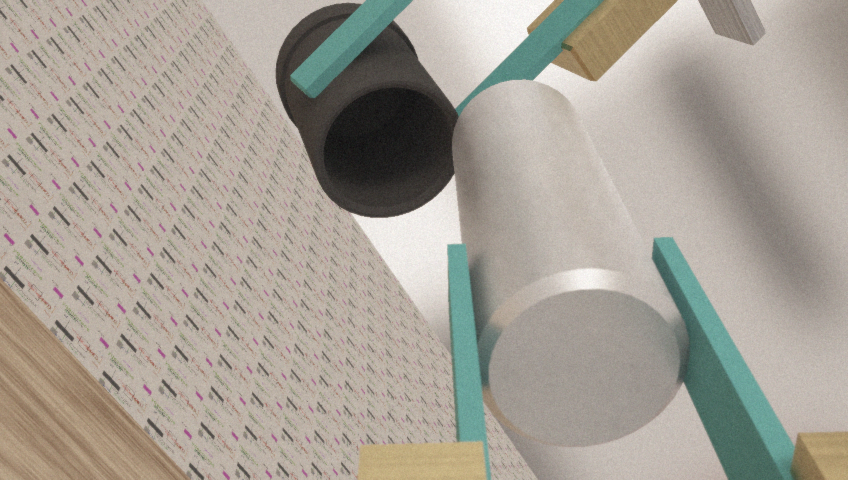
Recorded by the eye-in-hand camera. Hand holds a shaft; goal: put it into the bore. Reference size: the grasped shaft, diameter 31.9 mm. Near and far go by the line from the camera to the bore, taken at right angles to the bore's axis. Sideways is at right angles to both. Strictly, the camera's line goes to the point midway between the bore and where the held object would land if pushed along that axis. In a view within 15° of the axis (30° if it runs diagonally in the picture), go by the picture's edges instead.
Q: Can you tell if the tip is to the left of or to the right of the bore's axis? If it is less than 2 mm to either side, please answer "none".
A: right
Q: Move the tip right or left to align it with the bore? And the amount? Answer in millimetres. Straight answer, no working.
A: left, 26.6 mm
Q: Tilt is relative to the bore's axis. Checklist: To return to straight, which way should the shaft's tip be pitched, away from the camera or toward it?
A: The tip should be pitched 13.9° toward the camera.
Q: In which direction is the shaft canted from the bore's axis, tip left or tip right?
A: right
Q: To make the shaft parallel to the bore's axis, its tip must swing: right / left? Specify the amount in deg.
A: left, 9.9°
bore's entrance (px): (390, 152)
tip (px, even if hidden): (516, 140)
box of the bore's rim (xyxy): [324, 90, 453, 209]
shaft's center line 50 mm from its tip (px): (543, 231)
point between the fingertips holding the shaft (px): (557, 271)
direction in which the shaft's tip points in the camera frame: [0.00, -0.46, 0.89]
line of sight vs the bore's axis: 30.4°
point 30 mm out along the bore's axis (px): (425, 214)
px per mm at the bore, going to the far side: 3.6
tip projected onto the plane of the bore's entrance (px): (510, 133)
